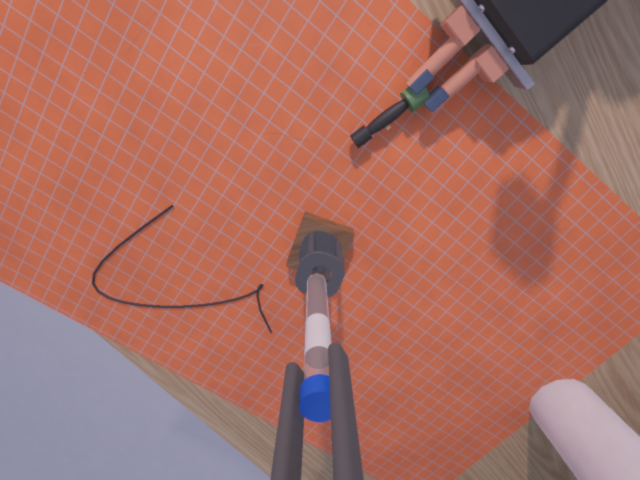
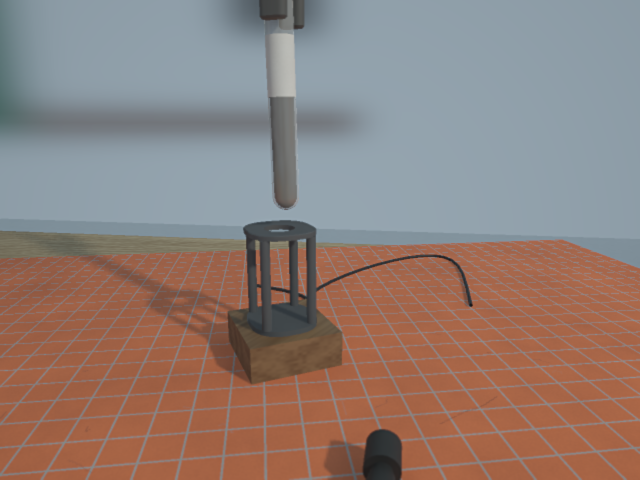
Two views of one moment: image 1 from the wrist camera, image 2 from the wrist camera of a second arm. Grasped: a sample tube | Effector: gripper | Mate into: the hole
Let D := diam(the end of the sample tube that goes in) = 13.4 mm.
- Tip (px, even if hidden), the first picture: (316,278)
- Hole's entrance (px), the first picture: (321,275)
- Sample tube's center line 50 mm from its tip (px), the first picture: (317,319)
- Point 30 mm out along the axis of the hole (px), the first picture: (321,295)
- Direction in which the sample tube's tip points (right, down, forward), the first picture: [-0.02, -0.34, 0.94]
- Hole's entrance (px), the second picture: (279,228)
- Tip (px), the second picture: (286,209)
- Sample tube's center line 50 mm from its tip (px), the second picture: (282,106)
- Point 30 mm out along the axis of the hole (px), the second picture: (277,168)
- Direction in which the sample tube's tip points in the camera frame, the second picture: [0.02, 0.97, 0.25]
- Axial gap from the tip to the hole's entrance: 9.4 mm
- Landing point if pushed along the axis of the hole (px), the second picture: (286,227)
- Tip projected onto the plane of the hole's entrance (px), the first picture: (316,273)
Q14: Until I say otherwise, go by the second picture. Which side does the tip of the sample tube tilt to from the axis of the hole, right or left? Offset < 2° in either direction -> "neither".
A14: neither
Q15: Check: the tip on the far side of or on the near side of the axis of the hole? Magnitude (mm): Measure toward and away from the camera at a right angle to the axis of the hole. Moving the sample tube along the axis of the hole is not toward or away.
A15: Far side, 0.6 mm
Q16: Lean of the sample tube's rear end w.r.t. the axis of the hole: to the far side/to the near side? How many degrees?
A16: 0°
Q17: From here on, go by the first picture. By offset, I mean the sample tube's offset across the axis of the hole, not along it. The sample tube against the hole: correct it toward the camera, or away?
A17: away
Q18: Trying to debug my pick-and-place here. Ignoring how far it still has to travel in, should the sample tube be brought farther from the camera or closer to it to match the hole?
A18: Farther
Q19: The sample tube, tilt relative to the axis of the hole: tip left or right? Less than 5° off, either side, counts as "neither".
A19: neither
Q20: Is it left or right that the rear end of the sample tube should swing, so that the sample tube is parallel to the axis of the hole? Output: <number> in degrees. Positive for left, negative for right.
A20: 1
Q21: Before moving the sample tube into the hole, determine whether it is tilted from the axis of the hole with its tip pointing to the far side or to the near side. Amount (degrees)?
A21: 0°
